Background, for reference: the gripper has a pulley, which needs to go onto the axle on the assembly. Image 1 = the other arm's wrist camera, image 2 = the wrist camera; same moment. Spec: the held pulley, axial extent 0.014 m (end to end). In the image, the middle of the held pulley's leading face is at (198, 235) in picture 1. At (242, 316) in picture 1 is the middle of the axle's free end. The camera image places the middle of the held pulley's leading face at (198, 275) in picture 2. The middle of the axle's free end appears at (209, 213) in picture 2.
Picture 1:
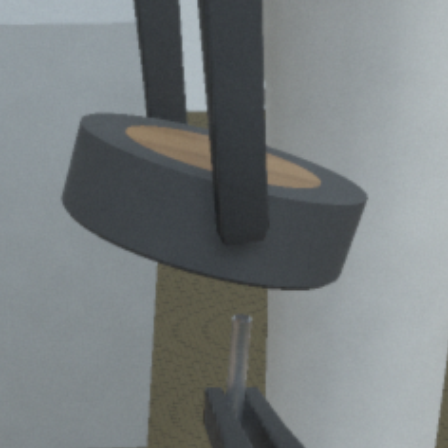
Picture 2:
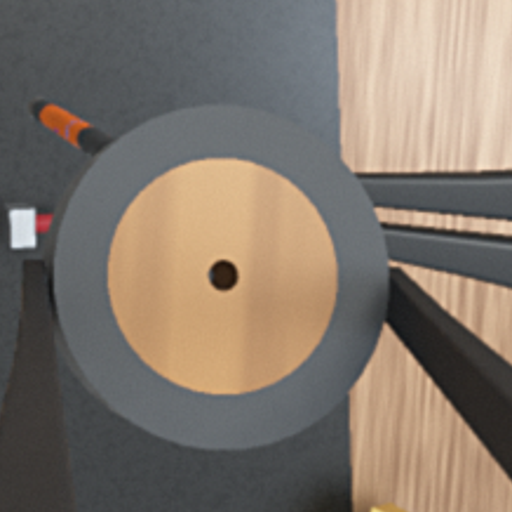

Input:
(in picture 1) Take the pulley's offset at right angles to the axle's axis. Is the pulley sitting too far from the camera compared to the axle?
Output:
Yes

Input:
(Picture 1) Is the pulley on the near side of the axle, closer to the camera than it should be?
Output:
No

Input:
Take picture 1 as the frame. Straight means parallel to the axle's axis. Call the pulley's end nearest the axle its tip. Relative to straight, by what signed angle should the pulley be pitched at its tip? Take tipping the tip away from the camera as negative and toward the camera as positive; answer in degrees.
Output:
-6°

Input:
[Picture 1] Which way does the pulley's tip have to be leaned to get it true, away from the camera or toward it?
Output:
Away

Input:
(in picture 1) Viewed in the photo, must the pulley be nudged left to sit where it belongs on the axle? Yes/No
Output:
No

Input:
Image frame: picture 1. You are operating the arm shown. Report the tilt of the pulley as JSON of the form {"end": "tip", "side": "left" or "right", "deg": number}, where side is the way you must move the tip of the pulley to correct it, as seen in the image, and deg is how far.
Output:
{"end": "tip", "side": "right", "deg": 12}

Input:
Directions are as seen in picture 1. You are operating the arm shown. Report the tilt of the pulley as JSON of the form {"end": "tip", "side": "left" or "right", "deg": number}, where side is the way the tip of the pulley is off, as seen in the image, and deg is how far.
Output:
{"end": "tip", "side": "left", "deg": 12}

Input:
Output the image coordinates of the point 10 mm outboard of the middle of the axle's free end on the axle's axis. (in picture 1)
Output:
(247, 260)

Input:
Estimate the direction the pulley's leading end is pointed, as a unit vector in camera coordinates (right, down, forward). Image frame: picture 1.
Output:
[-0.23, 0.91, 0.35]

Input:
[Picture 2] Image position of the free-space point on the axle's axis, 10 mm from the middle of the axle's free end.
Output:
(228, 225)

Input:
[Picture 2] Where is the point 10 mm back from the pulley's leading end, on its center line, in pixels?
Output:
(216, 275)

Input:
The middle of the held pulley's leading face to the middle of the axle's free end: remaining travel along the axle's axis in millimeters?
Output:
12.7 mm

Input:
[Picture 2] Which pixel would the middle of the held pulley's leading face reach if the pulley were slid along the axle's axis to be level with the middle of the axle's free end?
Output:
(175, 257)

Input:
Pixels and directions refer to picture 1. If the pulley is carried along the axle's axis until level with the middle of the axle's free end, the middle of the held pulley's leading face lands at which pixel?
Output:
(193, 305)
